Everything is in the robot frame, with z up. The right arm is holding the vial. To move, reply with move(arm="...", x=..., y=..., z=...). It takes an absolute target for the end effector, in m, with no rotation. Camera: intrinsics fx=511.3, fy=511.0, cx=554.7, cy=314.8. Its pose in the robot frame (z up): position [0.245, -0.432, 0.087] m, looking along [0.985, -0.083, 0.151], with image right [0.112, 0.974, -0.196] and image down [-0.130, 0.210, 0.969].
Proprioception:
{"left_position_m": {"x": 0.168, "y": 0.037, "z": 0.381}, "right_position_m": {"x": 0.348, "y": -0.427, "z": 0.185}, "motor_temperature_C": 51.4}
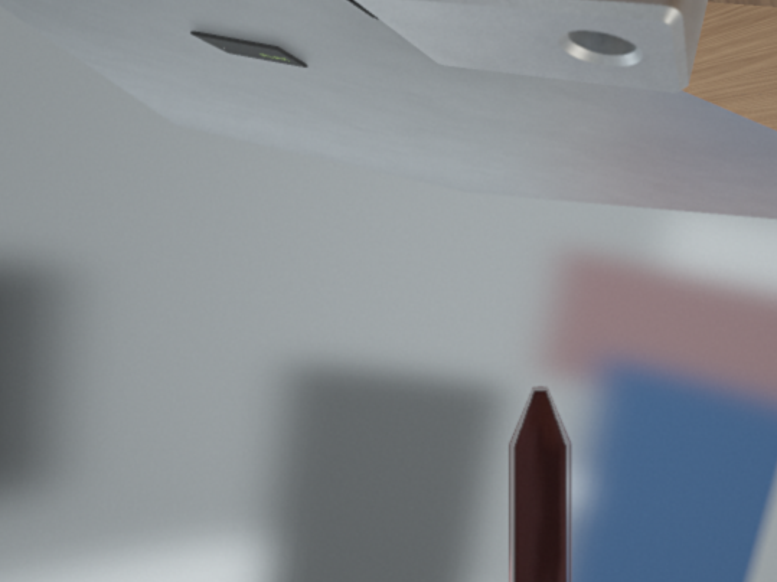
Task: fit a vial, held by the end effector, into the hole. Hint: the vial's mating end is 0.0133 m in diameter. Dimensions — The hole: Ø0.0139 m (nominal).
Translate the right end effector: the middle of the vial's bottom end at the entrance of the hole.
move(arm="right", x=0.351, y=-0.429, z=0.116)
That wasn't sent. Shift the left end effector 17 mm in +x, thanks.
move(arm="left", x=0.185, y=0.037, z=0.381)
